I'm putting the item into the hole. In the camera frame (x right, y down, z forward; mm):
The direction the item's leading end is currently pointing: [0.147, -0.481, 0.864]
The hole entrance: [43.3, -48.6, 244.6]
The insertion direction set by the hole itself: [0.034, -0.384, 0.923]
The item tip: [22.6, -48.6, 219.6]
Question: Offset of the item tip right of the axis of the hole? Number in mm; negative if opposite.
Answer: -20

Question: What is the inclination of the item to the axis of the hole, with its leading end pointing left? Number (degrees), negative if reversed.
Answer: -7

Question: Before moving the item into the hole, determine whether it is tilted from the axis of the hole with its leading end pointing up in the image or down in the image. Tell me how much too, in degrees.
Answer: 6 degrees up

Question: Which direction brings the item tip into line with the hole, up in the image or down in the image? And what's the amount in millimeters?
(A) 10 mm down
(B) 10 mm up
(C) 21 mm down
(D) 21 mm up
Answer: A
